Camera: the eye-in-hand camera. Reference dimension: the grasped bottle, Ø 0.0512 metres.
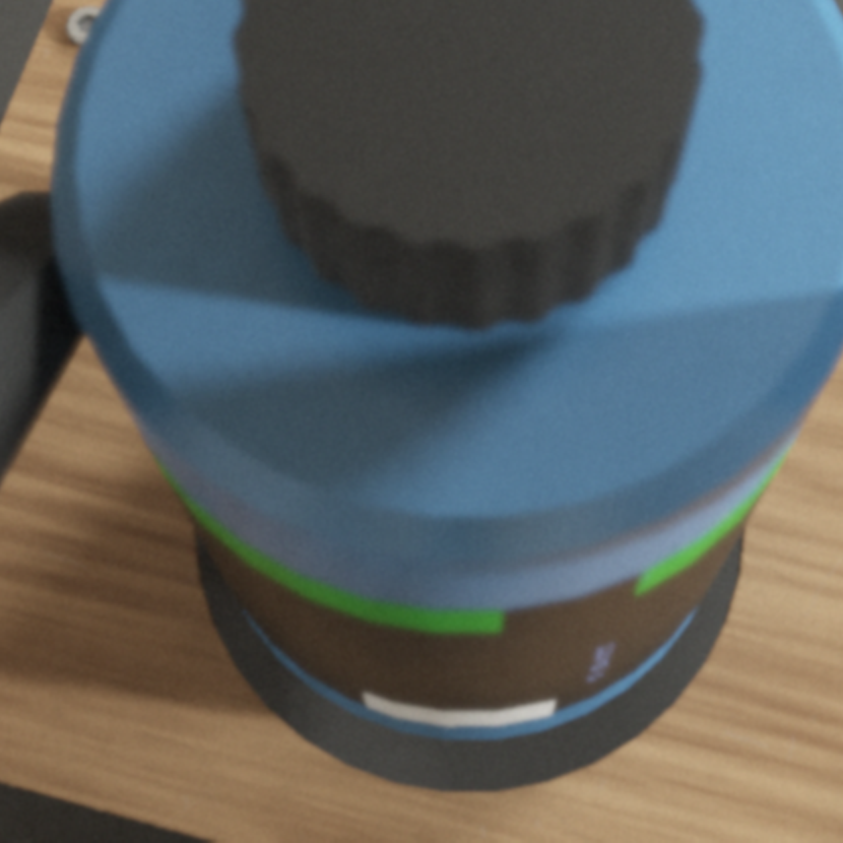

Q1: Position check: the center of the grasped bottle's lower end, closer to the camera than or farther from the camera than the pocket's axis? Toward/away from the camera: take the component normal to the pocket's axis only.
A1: Farther

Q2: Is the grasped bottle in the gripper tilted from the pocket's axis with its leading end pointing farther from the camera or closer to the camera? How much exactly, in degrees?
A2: 0°

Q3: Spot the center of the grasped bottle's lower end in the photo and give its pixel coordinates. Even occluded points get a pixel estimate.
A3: (469, 480)

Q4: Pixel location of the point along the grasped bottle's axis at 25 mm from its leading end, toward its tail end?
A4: (469, 401)

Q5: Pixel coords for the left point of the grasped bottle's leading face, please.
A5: (235, 480)

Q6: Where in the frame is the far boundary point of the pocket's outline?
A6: (469, 253)

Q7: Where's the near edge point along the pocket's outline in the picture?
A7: (469, 792)

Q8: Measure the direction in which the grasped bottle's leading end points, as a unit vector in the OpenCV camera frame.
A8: [0.00, 0.40, 0.91]

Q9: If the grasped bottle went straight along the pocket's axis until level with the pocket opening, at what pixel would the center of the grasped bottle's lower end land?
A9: (469, 485)
